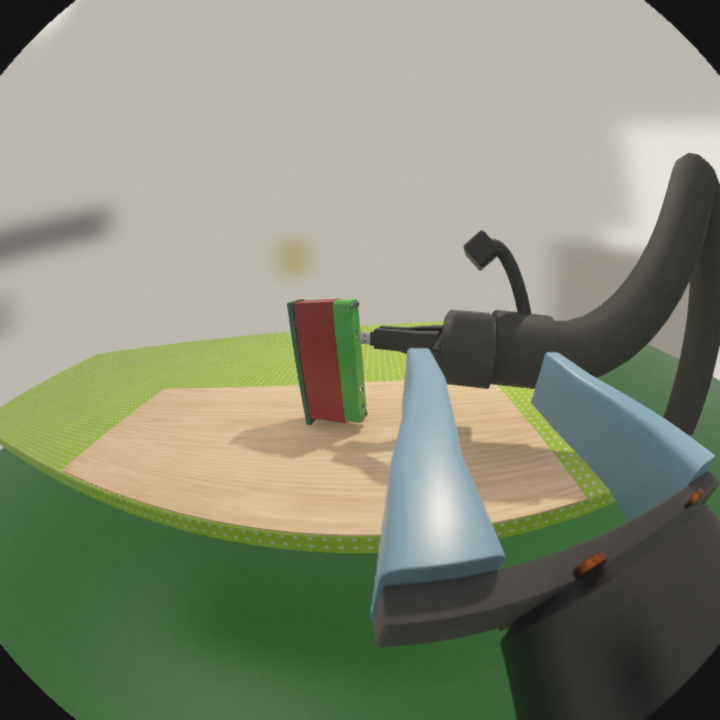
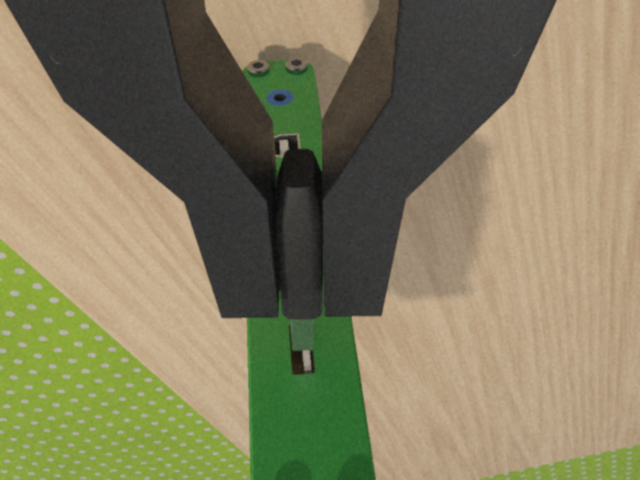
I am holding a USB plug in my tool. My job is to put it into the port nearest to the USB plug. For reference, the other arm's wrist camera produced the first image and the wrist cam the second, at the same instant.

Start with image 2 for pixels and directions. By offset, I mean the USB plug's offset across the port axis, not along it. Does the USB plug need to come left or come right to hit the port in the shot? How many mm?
Left, 1 mm
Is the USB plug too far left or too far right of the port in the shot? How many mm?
Right, 1 mm
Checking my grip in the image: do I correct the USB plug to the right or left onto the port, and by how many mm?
Left, 1 mm
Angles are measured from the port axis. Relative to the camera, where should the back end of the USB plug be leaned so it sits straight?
Toward the camera
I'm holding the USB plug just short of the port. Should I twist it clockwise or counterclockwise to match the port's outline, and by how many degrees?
Counterclockwise, 5 degrees.
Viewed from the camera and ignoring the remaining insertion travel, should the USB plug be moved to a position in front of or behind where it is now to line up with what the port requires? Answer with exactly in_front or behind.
in_front
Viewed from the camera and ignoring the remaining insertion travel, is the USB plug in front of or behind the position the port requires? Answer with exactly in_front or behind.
behind
